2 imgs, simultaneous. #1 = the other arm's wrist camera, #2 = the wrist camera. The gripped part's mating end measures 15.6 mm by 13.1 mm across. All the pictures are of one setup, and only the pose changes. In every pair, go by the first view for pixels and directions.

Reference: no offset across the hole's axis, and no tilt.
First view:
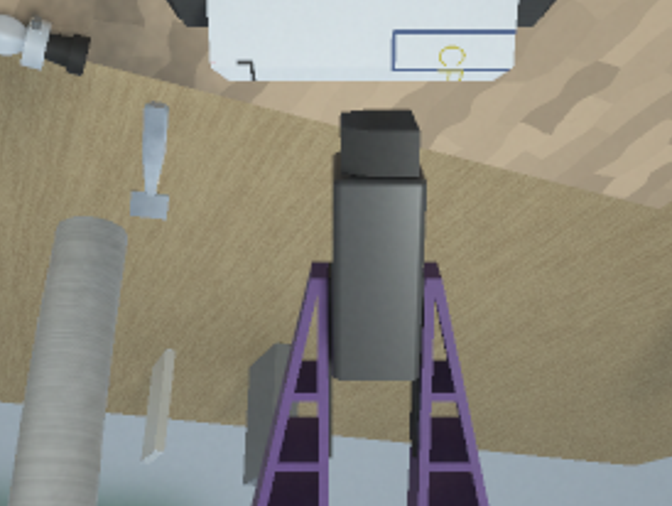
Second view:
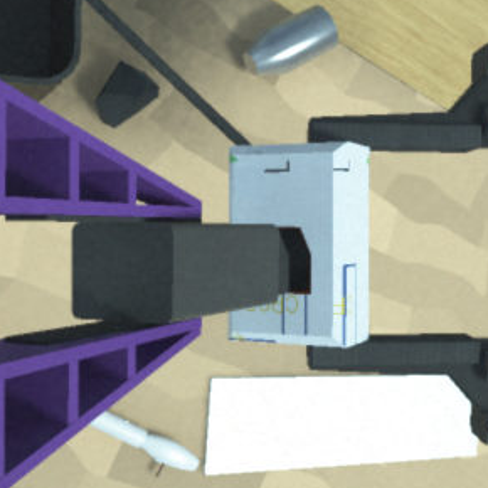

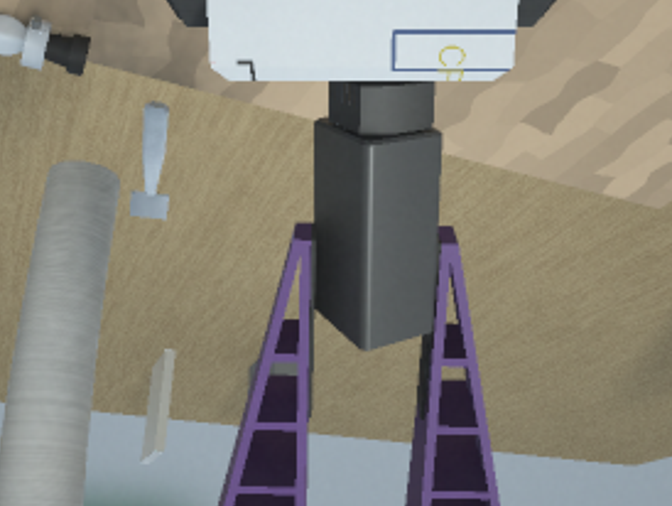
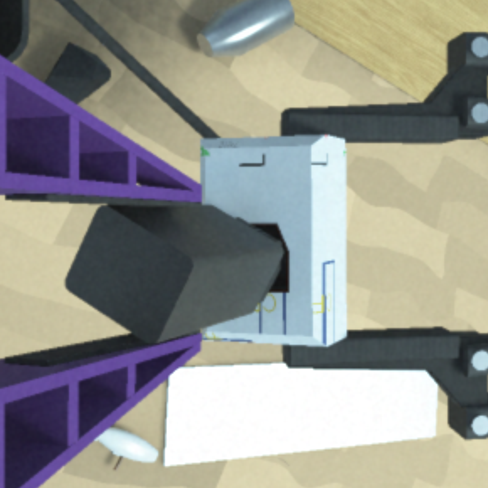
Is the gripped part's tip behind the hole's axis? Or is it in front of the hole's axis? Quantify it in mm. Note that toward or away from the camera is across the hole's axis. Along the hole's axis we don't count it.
0.0 mm

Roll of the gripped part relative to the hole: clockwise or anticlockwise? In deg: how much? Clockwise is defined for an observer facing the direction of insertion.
clockwise, 29°

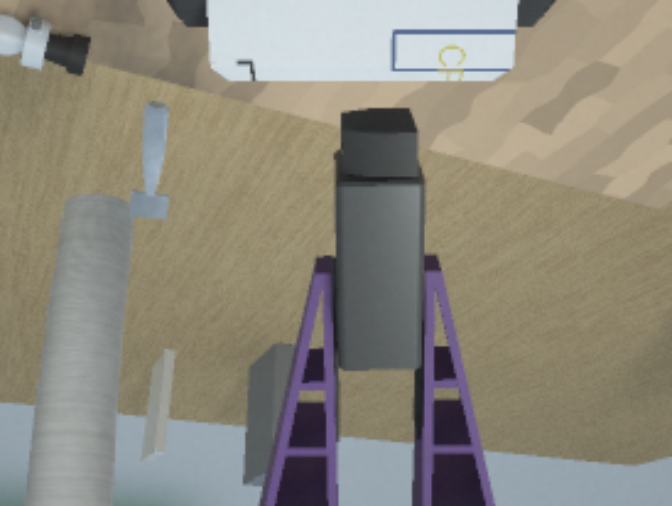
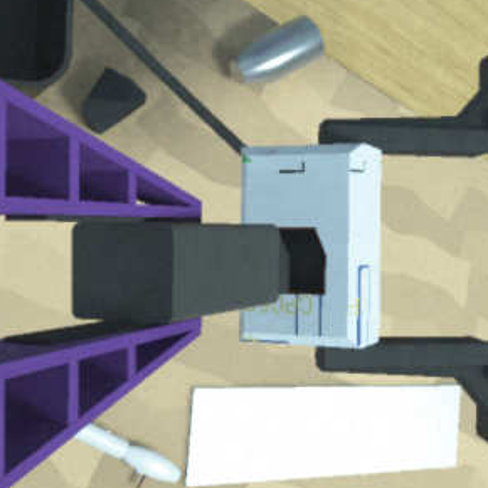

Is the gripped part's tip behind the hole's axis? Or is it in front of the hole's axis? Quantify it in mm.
behind, 3.4 mm

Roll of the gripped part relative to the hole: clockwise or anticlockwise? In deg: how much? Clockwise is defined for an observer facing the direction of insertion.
0°
